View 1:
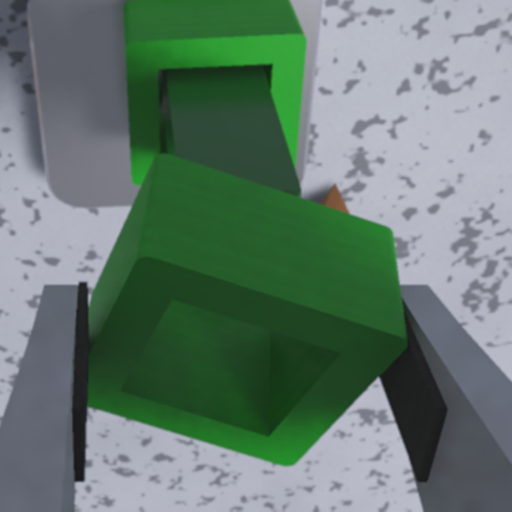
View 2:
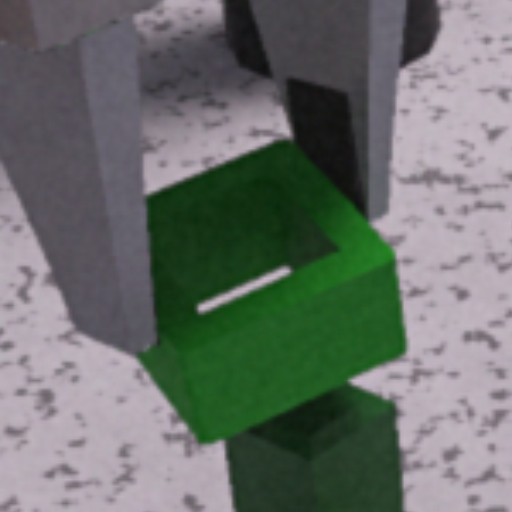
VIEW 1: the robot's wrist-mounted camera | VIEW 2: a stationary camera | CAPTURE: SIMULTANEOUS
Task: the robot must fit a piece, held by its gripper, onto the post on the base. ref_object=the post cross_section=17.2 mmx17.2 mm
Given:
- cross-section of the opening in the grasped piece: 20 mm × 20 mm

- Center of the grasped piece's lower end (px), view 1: (231, 266)
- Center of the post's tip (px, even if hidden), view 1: (240, 247)
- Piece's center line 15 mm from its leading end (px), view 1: (224, 360)
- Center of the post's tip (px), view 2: (307, 399)
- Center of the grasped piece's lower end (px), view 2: (256, 334)
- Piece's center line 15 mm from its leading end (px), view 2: (238, 250)
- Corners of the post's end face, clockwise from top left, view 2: (239, 405), (305, 363), (374, 392), (309, 437)
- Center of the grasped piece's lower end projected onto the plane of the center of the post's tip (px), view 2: (263, 395)
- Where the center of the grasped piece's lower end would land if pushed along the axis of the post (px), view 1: (222, 218)

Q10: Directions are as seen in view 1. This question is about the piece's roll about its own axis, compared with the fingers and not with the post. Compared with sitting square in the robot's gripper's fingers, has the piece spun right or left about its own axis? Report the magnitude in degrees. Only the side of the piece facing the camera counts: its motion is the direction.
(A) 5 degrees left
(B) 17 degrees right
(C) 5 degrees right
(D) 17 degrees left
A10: B

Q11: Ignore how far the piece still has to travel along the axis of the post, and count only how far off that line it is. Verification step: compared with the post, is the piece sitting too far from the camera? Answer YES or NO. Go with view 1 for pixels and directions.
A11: NO

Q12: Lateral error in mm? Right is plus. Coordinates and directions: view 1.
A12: -2 mm

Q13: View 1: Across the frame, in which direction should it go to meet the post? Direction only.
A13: right

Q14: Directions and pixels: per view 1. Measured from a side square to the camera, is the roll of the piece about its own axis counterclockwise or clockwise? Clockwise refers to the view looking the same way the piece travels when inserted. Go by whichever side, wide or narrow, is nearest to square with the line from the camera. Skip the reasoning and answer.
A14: Clockwise

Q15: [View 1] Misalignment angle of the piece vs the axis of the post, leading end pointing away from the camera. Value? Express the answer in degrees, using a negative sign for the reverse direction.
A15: -4

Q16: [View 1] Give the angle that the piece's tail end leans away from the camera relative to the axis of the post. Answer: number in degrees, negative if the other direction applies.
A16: 4

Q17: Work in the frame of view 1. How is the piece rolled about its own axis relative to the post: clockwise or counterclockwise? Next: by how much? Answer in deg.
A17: Clockwise, 20 degrees

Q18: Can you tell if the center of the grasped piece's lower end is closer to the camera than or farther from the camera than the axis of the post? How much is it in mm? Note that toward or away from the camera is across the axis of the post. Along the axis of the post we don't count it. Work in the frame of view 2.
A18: Farther, 2 mm
